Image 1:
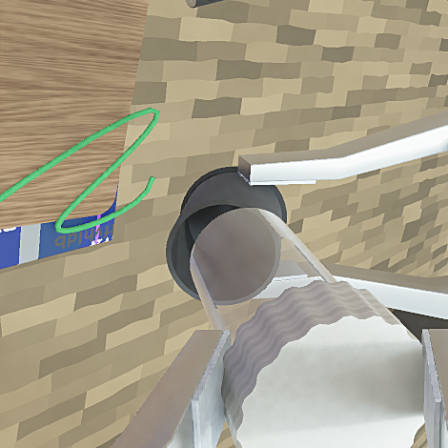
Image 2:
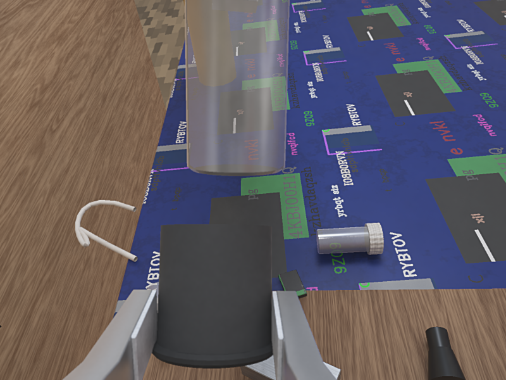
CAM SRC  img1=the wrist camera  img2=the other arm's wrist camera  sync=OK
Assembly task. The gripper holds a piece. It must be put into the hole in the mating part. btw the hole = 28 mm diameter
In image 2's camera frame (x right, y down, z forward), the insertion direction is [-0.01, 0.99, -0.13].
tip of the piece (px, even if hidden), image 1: [243, 256]
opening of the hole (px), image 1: [223, 253]
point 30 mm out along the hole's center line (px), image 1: [210, 301]
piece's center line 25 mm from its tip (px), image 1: [270, 299]
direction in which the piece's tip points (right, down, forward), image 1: [-0.42, -0.23, 0.88]
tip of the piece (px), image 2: [236, 169]
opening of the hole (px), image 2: [216, 226]
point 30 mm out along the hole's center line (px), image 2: [218, 121]
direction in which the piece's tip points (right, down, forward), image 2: [-0.01, 0.98, 0.17]
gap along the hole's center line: 15.1 mm
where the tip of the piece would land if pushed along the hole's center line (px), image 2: [235, 225]
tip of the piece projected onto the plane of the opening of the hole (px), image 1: [247, 236]
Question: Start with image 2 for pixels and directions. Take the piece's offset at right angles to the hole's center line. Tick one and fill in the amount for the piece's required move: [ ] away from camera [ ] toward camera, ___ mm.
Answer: Away from camera, 6.3 mm
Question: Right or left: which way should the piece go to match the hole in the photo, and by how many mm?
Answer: Left, 5.1 mm
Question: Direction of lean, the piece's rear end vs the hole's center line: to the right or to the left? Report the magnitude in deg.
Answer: 1° left
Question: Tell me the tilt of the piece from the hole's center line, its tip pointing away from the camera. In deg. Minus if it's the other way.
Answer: 17
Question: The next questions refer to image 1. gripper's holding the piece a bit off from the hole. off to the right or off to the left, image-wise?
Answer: to the right
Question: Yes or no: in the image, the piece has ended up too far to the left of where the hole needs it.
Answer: No
